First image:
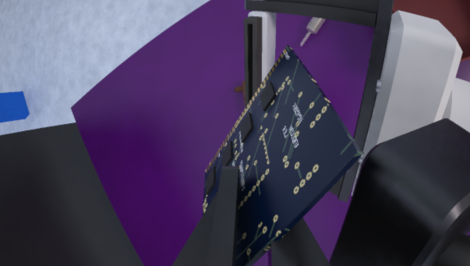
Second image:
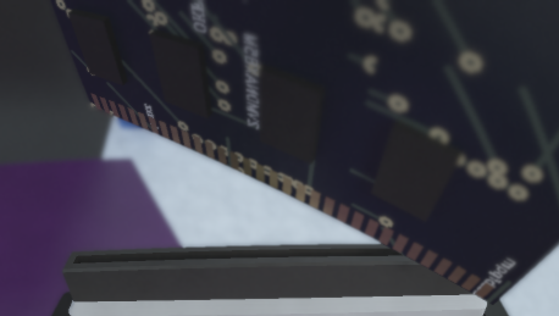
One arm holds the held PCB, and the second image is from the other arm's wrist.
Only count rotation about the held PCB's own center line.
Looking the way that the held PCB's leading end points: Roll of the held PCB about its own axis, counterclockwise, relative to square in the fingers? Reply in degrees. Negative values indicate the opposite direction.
-31
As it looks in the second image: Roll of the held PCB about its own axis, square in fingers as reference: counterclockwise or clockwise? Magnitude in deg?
clockwise, 31 degrees
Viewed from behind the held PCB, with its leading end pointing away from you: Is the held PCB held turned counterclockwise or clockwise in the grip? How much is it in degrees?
clockwise, 31 degrees
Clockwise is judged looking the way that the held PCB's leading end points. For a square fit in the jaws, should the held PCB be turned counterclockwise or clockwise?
counterclockwise
